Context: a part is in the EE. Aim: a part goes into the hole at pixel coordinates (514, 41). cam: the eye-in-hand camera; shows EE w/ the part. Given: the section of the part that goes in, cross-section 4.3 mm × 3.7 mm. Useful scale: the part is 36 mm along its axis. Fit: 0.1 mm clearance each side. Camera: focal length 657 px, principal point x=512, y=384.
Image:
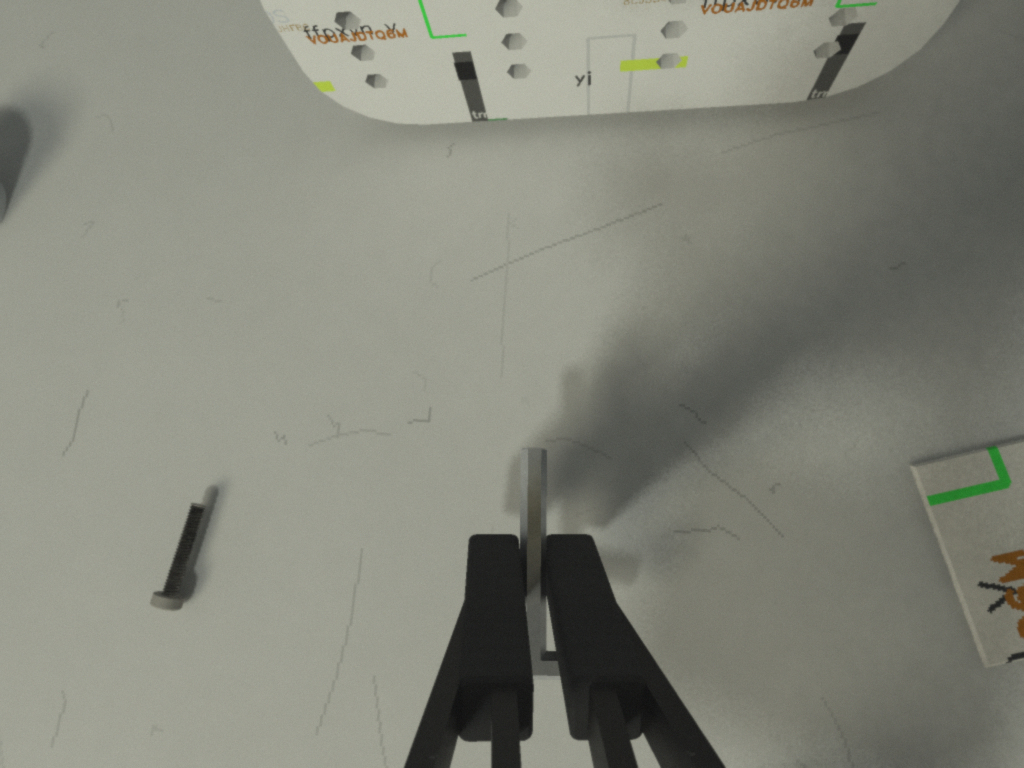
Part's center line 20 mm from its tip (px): x=533, y=573
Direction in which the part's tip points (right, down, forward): [0.01, -0.98, 0.19]
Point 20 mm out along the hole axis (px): x=513, y=144
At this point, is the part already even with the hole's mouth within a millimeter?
No
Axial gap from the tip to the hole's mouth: 70.3 mm
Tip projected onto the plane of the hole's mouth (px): x=535, y=74
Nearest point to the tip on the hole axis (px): x=509, y=441
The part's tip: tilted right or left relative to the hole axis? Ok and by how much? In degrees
0.1° right
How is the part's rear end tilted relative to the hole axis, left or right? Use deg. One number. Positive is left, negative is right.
0.1
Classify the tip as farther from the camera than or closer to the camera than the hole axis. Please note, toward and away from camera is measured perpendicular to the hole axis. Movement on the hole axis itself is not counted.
Farther
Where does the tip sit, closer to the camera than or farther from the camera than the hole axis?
Farther
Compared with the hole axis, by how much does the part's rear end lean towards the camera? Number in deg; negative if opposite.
-1.3
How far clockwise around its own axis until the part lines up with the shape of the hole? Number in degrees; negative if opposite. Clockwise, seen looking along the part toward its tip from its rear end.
-8.9
